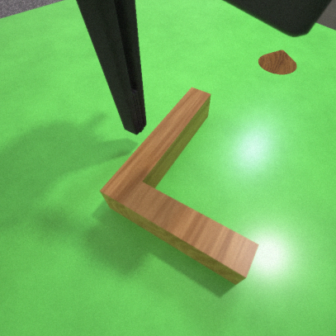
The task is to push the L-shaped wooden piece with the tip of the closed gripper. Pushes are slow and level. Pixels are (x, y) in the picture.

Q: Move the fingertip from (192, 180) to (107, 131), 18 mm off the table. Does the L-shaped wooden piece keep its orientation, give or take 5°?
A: Yes.

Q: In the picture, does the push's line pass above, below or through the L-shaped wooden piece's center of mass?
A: Through it

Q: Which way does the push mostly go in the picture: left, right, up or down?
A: left
